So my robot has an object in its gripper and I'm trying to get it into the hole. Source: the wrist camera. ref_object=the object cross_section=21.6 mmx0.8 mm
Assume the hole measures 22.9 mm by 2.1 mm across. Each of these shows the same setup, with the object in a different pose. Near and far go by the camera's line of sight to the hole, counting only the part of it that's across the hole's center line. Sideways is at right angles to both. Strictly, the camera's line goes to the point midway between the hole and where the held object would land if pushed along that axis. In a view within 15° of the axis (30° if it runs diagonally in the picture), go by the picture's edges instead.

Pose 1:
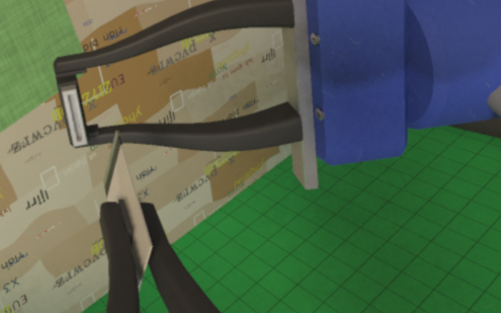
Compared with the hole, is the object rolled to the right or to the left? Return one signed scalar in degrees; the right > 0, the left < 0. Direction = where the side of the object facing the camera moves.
22
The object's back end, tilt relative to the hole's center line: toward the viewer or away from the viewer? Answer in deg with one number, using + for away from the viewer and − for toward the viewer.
-1

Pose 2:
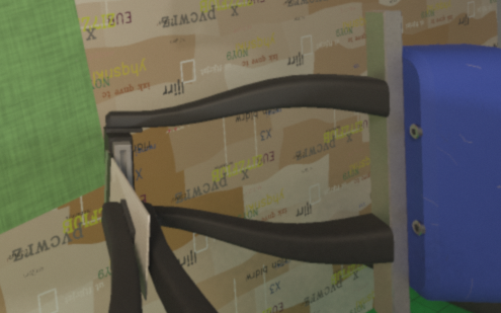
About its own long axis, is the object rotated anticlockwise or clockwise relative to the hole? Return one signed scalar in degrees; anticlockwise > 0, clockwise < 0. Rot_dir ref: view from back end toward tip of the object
-4
